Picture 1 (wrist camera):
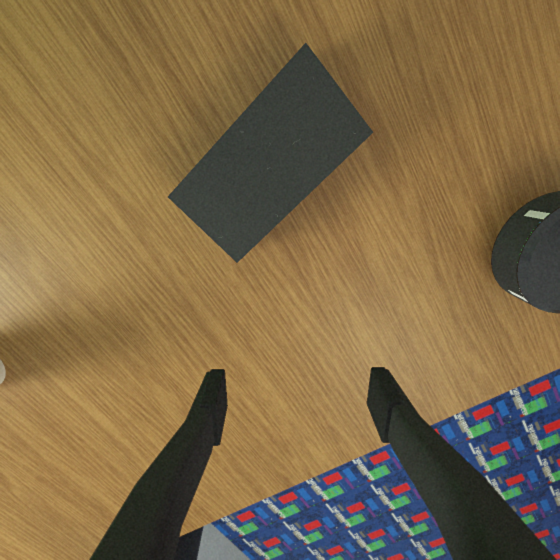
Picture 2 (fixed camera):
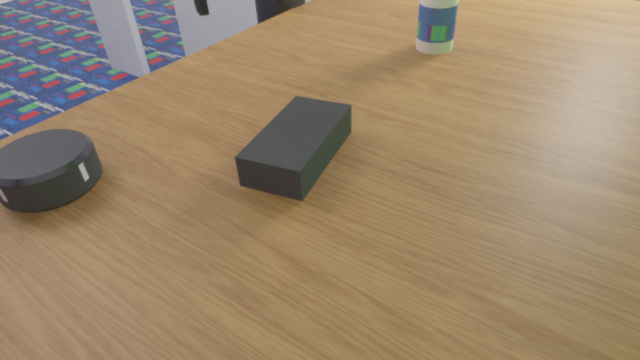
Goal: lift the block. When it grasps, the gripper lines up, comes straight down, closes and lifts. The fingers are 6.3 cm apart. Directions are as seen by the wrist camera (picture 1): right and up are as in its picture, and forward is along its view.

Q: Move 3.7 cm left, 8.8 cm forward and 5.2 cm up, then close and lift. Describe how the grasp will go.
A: The fingers miss it, and close on air.
